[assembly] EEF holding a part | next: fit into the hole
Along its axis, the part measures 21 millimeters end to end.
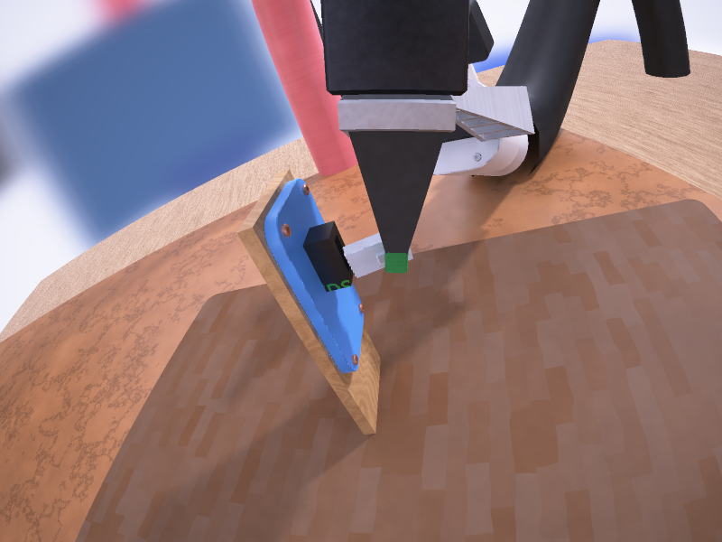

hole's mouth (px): [342, 253]
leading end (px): [349, 263]
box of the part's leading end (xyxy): [341, 246, 356, 278]
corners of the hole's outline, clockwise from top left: [336, 233], [350, 264], [348, 272], [334, 241]
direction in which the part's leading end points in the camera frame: [-0.93, 0.36, 0.08]
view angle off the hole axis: 73°
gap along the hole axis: 1 mm
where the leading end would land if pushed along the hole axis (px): [345, 264]
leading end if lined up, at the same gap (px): [346, 252]
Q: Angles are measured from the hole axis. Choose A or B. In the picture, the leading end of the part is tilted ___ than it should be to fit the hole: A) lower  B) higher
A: A
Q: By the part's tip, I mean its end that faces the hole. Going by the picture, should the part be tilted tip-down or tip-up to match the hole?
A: tip-up
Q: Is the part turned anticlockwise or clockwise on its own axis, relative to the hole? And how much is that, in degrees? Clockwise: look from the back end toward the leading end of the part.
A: anticlockwise, 17°
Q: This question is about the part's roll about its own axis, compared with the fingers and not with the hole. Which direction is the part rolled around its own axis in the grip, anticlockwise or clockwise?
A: anticlockwise
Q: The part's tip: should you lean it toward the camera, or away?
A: away
